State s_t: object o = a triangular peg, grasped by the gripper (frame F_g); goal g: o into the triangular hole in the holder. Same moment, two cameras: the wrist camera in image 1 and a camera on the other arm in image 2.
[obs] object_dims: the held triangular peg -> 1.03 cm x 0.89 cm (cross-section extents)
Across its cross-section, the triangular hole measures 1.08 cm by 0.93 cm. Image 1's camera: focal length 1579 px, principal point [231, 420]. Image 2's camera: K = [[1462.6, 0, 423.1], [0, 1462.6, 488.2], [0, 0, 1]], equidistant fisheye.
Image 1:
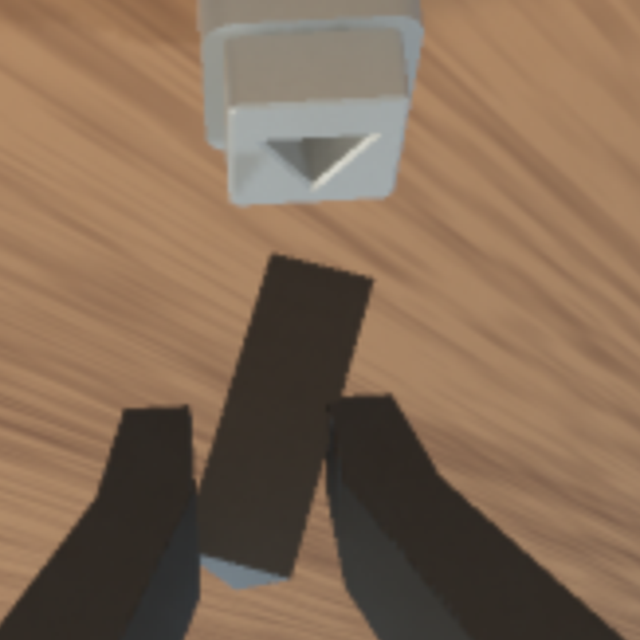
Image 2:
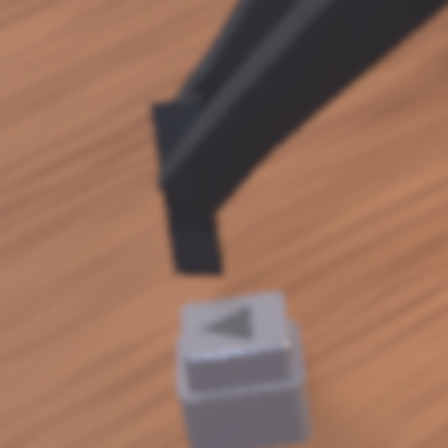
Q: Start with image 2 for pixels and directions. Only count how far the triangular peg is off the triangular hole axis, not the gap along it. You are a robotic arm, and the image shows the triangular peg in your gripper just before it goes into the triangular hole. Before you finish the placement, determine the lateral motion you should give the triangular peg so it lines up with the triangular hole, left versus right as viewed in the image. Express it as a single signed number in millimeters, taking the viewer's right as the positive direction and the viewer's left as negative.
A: +3.0 mm
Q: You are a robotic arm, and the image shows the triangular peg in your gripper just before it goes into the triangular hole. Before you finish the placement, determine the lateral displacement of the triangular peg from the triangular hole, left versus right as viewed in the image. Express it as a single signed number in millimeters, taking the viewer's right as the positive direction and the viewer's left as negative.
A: -3.0 mm
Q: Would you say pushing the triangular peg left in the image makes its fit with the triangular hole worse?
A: Yes
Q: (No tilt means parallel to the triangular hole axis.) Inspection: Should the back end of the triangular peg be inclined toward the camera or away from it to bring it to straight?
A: The back end should be inclined 19° toward the camera.
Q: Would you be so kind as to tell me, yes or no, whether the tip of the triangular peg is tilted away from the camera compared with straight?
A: No
